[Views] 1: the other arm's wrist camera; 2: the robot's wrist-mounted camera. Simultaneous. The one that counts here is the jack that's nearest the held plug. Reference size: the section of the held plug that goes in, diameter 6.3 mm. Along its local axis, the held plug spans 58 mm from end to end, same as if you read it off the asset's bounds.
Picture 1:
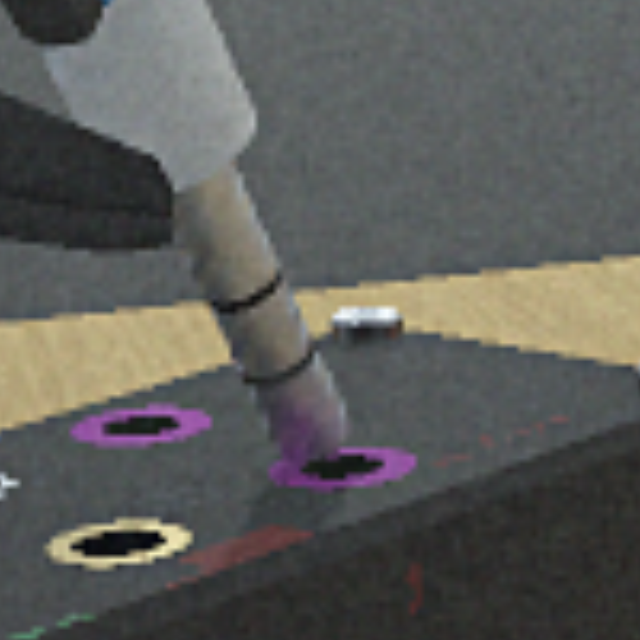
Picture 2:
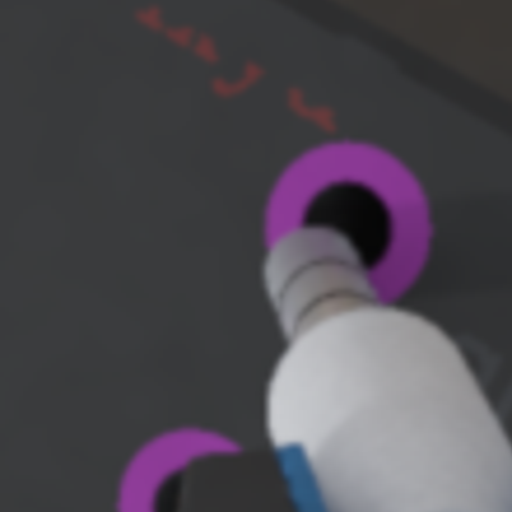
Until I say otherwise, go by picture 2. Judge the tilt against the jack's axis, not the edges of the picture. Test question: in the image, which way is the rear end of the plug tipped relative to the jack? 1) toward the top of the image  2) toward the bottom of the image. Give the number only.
2

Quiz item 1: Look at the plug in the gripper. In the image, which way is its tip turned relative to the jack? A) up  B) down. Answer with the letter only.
A

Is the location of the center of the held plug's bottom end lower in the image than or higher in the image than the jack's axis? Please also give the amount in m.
lower, 0.0017 m

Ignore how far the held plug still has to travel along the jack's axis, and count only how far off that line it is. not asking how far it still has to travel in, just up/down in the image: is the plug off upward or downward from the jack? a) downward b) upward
a

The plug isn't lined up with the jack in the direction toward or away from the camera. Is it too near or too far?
Too far

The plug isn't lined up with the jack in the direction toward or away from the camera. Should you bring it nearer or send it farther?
Nearer

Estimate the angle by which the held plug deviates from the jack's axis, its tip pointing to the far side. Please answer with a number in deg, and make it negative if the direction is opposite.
22

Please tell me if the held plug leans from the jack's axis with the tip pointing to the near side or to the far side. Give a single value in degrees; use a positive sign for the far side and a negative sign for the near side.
22
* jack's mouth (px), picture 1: (342, 467)
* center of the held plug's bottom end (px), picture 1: (317, 444)
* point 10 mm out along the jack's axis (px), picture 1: (333, 345)
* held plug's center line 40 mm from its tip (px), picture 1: (126, 33)
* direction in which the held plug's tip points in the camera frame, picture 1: [0.29, 0.69, 0.66]
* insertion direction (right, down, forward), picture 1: [0.05, 0.94, 0.34]
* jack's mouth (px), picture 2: (347, 228)
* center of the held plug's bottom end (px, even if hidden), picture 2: (309, 267)
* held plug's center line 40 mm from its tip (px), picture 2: (395, 462)
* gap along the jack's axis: 0.0012 m
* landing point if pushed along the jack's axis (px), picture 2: (315, 265)
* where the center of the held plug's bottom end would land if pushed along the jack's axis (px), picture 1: (318, 458)
